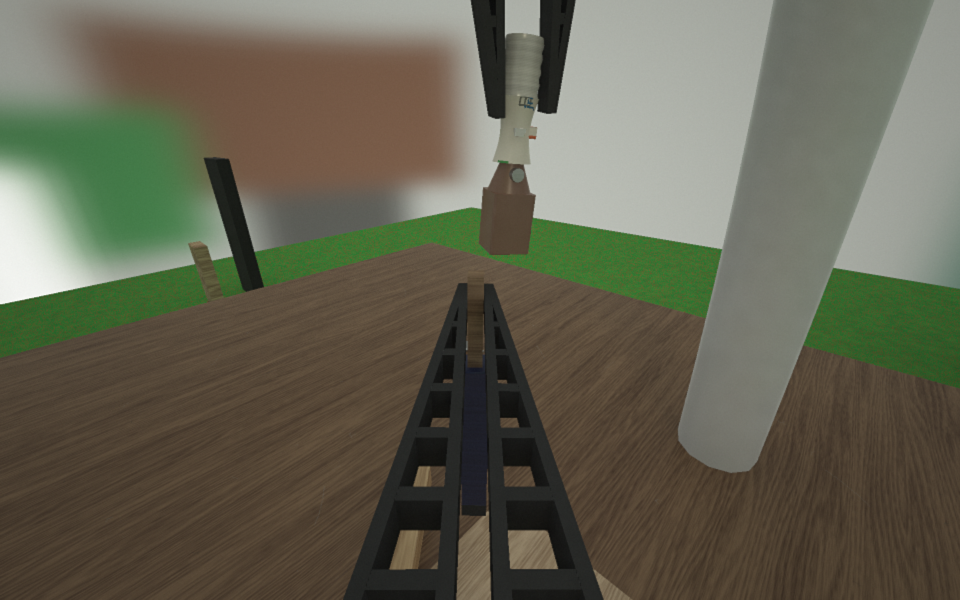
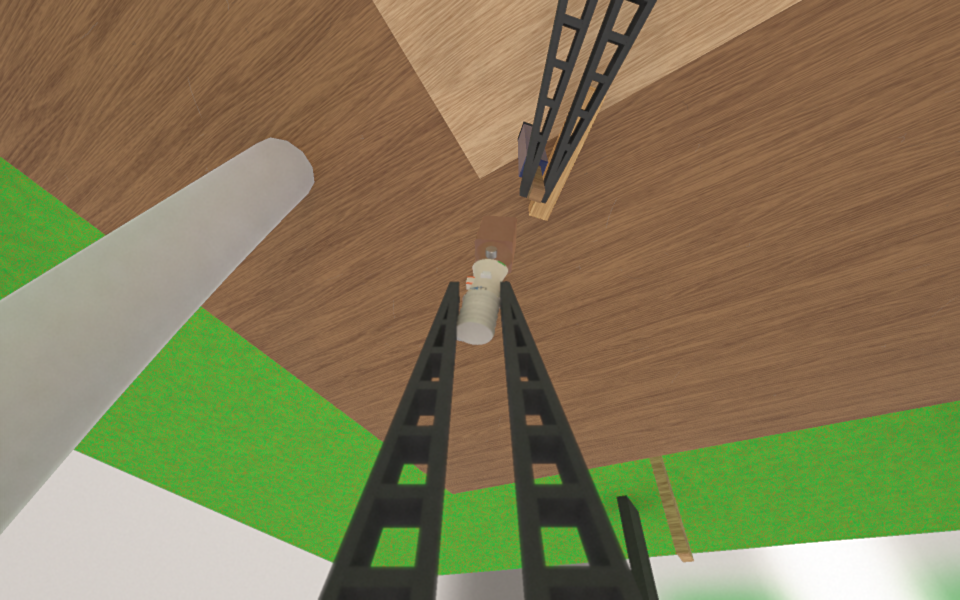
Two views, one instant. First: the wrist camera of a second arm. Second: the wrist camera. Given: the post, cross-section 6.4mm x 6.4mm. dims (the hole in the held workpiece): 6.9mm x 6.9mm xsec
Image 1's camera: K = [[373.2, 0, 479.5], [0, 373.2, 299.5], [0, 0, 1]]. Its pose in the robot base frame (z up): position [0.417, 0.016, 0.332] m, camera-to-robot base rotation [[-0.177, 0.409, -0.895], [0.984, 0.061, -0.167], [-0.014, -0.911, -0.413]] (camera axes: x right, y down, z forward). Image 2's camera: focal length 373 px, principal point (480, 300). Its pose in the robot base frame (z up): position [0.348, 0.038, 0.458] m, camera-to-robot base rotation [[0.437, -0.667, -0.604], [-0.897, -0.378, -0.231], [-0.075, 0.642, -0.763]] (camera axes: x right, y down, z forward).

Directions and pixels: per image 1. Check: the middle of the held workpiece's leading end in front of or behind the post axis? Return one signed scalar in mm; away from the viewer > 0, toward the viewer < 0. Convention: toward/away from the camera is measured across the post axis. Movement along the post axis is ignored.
24.0

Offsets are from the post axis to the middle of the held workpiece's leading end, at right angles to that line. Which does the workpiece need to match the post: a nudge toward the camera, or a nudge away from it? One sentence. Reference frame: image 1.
It needs a nudge toward the camera.

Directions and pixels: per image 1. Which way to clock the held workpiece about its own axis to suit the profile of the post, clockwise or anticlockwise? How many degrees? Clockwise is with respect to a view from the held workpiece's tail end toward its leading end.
17° clockwise

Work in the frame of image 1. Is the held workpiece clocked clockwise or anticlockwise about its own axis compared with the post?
anticlockwise

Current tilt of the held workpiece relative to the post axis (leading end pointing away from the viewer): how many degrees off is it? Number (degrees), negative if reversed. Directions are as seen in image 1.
-5

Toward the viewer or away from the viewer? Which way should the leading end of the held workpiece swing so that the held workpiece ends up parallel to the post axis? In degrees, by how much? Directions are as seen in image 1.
5° away

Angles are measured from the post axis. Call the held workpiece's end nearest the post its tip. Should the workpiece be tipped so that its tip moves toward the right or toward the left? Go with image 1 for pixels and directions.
Its tip should move toward the right.

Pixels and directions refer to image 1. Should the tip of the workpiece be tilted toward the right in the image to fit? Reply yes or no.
yes

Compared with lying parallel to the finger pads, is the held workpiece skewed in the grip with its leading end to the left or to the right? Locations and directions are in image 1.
left
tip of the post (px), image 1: (475, 273)
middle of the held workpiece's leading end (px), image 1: (502, 248)
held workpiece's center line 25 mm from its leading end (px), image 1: (508, 190)
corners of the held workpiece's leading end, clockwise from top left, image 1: (477, 243), (514, 242), (528, 254), (489, 255)
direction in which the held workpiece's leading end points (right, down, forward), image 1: [-0.08, 0.91, 0.41]
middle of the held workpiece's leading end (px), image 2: (499, 231)
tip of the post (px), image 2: (536, 195)
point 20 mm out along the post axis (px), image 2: (538, 210)
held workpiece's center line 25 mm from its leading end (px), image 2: (493, 256)
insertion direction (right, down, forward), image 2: [0.08, -0.58, 0.81]
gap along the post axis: 1.3 mm
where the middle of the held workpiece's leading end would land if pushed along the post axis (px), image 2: (499, 230)
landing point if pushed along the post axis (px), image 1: (502, 251)

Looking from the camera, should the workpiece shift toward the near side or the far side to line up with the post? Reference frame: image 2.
Near side
